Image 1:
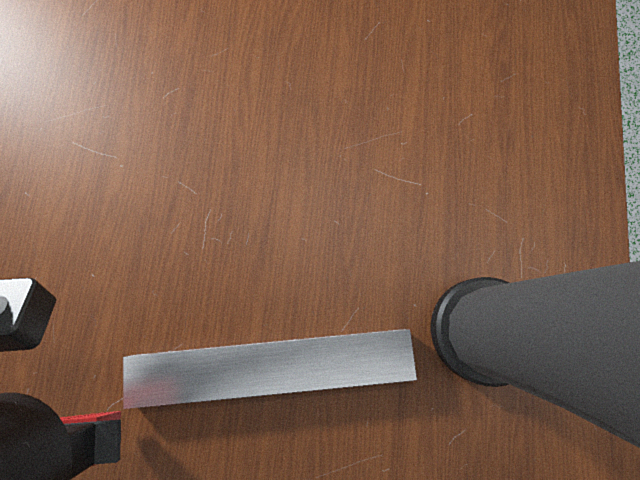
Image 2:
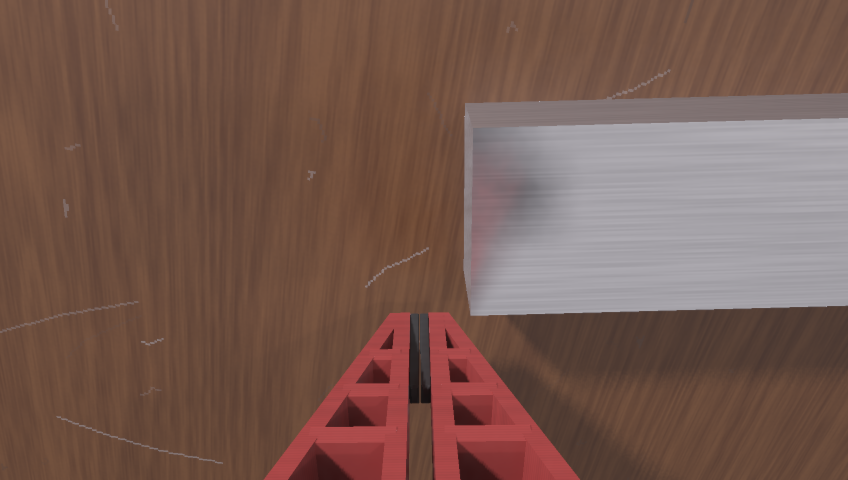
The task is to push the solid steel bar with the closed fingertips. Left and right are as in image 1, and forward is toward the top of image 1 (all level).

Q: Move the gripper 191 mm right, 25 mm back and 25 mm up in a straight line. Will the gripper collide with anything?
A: No.
